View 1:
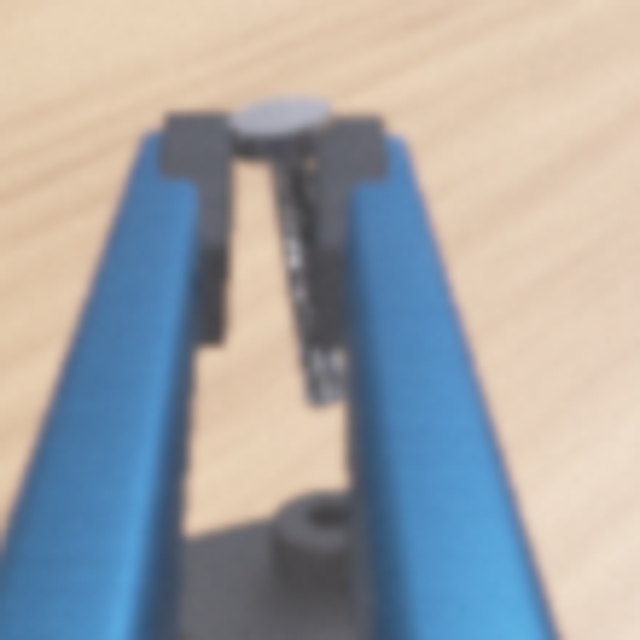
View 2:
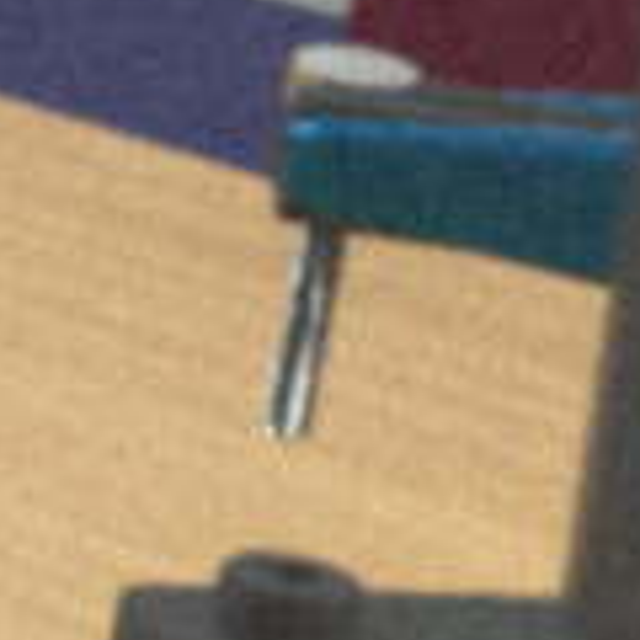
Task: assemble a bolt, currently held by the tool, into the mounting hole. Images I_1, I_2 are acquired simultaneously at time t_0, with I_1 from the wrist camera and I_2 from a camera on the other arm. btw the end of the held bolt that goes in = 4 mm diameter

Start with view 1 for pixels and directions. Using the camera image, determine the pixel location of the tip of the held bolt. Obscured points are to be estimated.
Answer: [324, 401]

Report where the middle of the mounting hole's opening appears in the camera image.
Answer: [329, 516]

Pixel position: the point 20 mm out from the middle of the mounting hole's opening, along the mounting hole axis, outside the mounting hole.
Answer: [326, 330]

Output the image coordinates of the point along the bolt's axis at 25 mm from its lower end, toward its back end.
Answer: [287, 161]

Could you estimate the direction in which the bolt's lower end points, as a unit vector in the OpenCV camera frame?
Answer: [0.14, 0.91, 0.38]

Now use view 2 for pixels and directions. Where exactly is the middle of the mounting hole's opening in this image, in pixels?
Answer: [292, 572]

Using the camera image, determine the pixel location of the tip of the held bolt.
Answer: [286, 431]

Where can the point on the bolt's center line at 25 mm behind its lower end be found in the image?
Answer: [345, 125]

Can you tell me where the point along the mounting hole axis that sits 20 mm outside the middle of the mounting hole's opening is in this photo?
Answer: [339, 327]

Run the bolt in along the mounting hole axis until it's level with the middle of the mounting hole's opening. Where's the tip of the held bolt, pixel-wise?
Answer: [260, 568]

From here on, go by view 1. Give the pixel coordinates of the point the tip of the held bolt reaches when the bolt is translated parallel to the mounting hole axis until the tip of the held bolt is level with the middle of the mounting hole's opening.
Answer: [326, 502]

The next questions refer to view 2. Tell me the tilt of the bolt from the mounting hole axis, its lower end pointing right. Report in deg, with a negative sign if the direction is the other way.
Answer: 0

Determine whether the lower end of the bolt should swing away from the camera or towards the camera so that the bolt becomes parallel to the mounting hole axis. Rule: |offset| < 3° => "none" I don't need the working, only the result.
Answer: Towards

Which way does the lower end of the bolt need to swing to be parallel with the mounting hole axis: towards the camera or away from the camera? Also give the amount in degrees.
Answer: Towards, 7°

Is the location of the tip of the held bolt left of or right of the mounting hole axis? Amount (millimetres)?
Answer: Left, 2.5 mm

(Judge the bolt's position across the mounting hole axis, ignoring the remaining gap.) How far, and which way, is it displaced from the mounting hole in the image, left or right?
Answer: 2.5 mm left

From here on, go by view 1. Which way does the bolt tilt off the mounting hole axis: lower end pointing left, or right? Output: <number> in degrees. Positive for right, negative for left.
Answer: 7

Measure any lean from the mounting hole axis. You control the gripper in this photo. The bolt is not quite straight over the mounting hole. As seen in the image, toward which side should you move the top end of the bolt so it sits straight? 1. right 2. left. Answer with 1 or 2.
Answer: 1

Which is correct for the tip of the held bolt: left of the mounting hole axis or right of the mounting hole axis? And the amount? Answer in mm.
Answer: Left, 0.3 mm

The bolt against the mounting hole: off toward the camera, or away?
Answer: away
